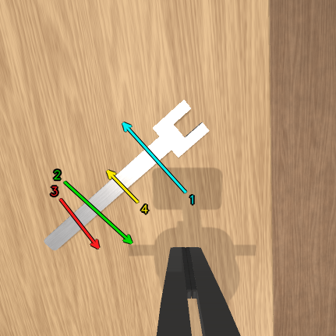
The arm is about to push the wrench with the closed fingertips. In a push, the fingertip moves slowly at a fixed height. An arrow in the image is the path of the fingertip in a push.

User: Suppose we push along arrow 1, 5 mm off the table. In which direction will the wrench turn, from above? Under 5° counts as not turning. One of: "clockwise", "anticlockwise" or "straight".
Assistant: anticlockwise
